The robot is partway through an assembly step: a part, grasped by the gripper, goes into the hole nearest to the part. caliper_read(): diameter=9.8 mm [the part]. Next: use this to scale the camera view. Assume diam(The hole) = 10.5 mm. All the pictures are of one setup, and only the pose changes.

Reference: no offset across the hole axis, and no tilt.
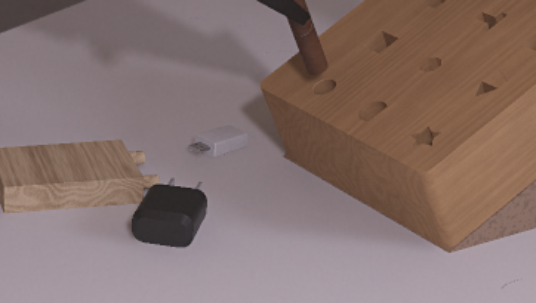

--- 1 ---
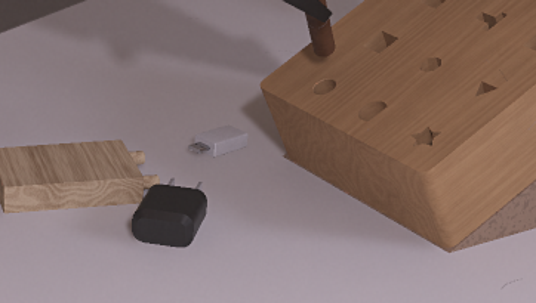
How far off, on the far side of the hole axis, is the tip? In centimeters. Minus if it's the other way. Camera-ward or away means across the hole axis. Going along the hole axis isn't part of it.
0.86
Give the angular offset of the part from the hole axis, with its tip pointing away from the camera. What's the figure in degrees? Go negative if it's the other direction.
20
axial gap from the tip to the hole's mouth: 1.35 cm

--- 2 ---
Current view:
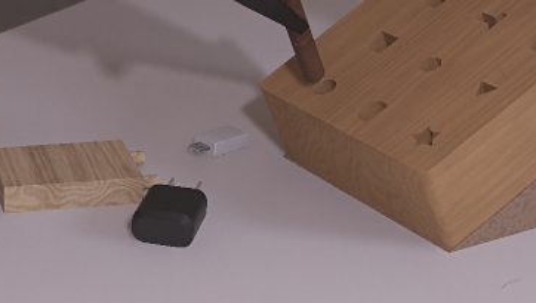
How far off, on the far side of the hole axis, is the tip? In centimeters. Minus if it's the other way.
-0.02
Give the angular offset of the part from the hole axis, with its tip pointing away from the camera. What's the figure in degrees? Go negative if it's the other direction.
3
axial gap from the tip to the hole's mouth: 0.81 cm

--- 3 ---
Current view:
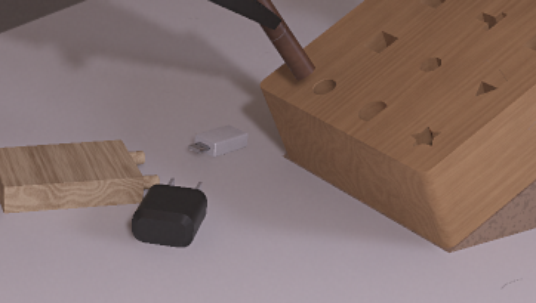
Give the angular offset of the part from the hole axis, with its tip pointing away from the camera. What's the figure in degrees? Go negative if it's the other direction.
-16
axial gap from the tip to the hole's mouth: 1.04 cm

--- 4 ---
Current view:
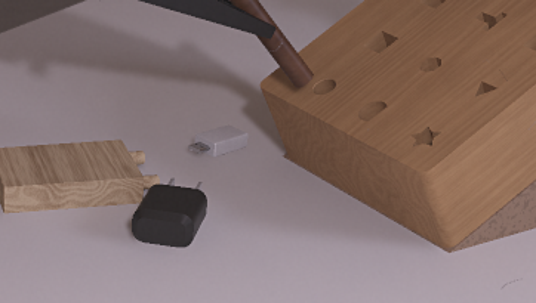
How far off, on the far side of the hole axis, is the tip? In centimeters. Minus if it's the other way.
-0.10
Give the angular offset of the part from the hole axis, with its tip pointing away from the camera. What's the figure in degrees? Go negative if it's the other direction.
-10
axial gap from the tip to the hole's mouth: 0.80 cm

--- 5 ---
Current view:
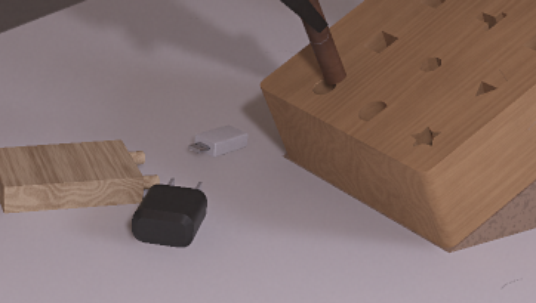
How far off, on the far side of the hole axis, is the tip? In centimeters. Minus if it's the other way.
0.11
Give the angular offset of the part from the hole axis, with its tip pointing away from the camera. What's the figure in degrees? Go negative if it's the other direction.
-5
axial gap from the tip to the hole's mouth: 0.14 cm

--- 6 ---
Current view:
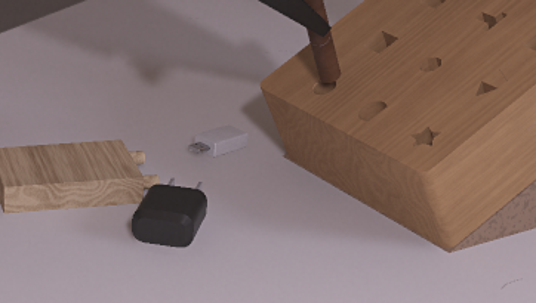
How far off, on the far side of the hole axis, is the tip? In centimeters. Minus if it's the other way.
-0.08
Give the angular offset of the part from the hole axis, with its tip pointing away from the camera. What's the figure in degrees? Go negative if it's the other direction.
6
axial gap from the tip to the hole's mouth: 0.53 cm
